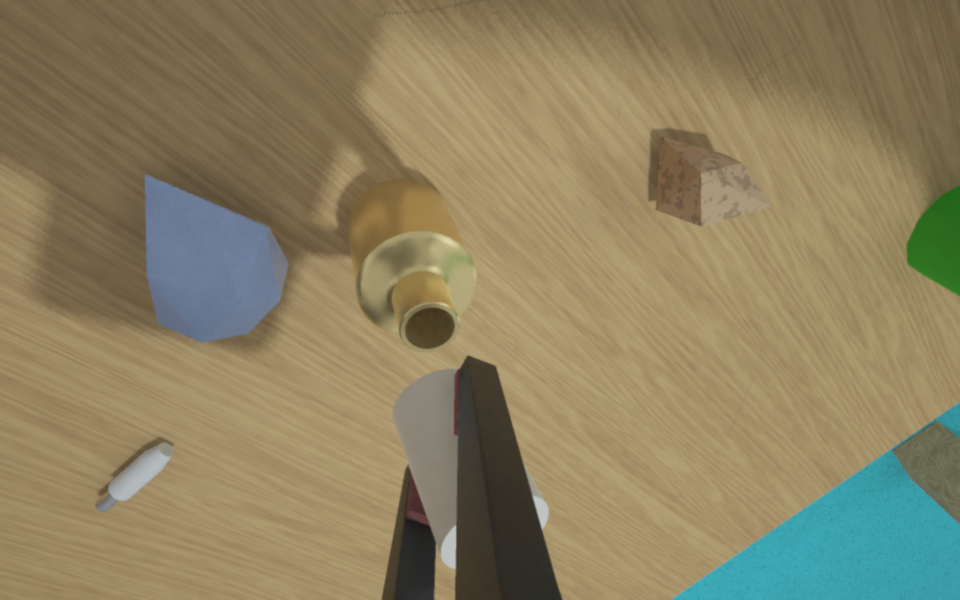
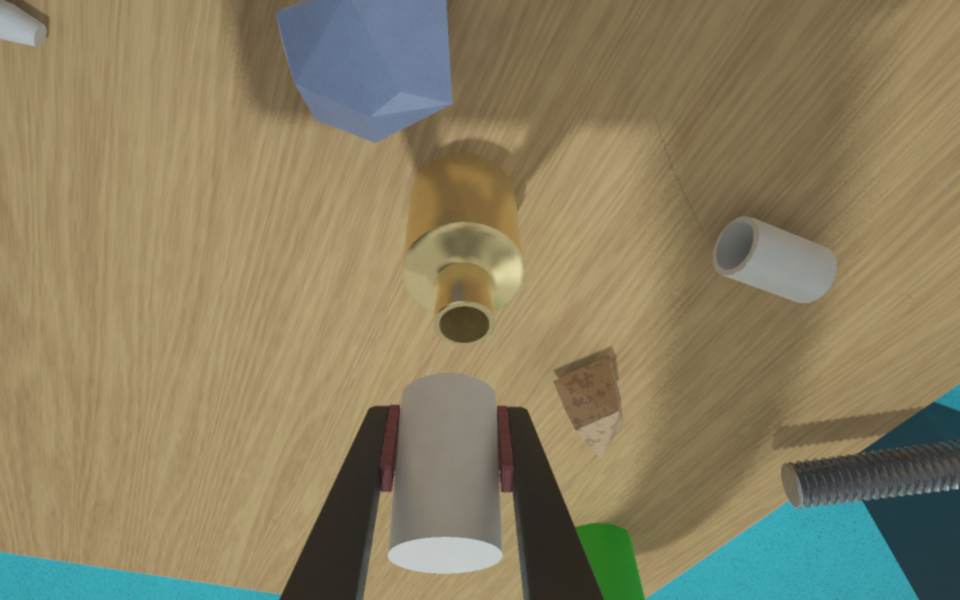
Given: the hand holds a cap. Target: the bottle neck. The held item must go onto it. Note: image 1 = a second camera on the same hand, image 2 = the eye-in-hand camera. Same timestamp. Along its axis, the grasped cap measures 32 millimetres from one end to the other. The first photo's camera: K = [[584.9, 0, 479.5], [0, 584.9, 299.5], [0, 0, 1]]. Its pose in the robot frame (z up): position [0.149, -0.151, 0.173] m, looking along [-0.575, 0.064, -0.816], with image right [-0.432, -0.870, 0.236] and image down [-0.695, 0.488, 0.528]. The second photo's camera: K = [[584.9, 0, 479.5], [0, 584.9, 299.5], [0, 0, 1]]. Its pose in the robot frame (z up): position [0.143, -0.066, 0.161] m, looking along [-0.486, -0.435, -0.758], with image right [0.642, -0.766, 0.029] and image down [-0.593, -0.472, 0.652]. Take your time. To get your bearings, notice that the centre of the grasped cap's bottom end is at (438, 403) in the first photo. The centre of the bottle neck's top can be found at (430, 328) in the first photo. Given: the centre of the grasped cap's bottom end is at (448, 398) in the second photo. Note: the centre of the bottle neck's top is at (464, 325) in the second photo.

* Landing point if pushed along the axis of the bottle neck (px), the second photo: (450, 322)
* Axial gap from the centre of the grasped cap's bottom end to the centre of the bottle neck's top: 23.6 mm
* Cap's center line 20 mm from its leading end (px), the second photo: (446, 490)
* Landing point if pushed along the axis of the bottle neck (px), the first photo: (421, 338)

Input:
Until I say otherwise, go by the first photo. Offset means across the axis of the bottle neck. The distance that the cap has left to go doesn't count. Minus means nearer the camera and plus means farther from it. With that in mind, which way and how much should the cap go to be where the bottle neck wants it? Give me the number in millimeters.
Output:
-2.3 mm
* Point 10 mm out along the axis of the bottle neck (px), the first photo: (437, 353)
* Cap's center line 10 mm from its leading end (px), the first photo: (453, 438)

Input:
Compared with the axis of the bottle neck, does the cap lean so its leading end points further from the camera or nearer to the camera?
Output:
Nearer

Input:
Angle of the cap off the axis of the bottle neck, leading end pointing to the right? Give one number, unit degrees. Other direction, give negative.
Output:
-6.9

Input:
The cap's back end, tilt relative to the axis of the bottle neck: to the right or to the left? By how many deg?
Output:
6.9 degrees right
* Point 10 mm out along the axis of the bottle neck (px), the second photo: (464, 354)
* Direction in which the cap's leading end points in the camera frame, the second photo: [-0.01, -0.76, 0.65]
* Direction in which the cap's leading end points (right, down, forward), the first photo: [-0.36, -0.57, 0.74]

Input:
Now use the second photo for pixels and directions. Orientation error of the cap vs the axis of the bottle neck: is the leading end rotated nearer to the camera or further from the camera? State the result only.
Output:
Nearer

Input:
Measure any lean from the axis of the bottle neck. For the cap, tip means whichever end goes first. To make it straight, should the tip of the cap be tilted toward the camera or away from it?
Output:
The tip should be tilted 8.8° away from the camera.
